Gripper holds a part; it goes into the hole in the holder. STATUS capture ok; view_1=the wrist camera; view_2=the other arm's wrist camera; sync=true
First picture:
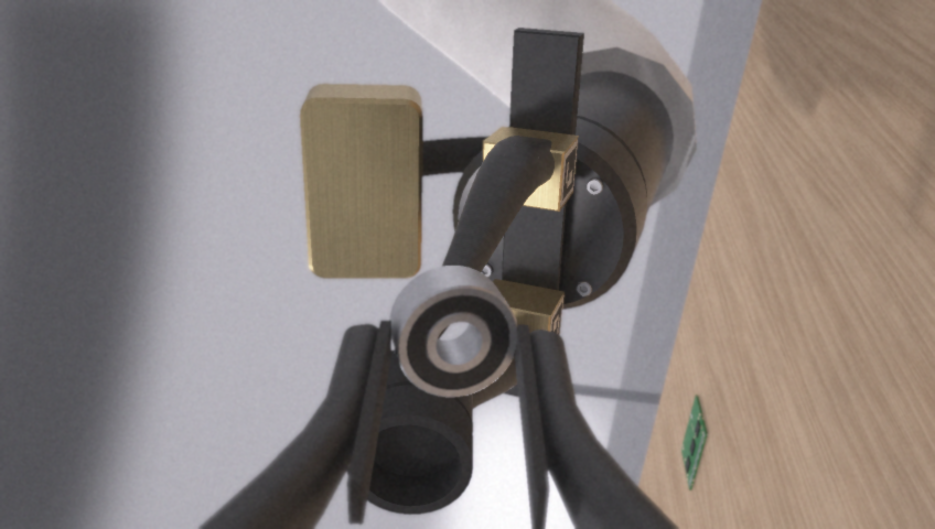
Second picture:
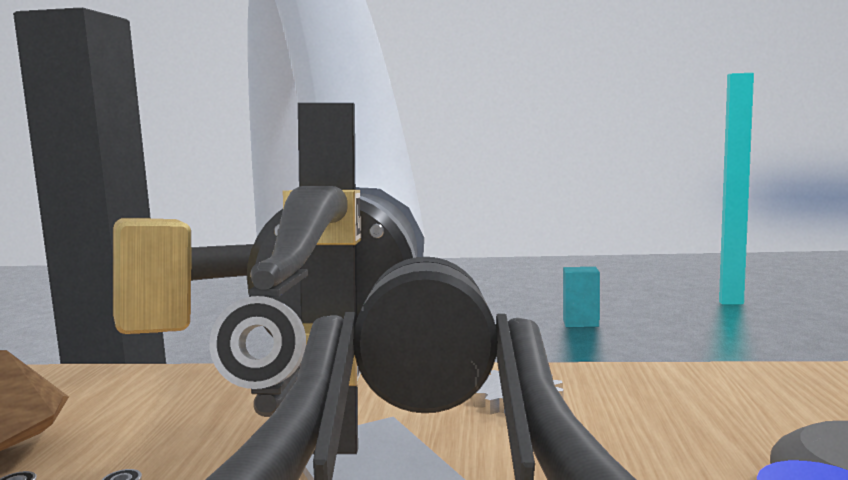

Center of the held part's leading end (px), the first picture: (447, 320)
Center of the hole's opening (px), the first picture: (409, 466)
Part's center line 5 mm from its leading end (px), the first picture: (454, 334)
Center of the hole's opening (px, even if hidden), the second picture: (425, 316)
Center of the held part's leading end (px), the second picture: (256, 342)
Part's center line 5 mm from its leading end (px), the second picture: (260, 342)
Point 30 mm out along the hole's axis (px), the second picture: (426, 292)
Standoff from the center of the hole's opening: 5 mm
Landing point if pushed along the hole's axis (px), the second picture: (249, 348)
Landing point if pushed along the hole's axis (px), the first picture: (448, 303)
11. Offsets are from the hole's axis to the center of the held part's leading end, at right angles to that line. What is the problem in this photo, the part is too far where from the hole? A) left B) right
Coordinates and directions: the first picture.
B
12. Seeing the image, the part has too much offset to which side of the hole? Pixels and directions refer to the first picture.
The right
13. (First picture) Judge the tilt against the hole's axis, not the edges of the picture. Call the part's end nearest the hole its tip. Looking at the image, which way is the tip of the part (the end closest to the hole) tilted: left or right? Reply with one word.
left
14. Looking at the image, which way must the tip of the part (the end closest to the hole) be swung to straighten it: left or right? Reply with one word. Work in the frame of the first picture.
right
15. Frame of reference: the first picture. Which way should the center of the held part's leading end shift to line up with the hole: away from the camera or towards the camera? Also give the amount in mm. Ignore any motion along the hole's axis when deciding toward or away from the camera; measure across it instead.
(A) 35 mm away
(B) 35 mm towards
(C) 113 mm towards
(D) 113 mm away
A
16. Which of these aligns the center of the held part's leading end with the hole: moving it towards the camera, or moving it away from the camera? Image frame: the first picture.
Away
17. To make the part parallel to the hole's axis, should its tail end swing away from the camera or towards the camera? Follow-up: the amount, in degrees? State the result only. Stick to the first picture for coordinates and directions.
Away, 5°
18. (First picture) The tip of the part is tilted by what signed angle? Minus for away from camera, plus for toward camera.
-5°
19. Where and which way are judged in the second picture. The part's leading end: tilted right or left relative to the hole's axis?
Right
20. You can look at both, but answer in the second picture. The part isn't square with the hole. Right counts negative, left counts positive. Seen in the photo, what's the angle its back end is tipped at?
4°
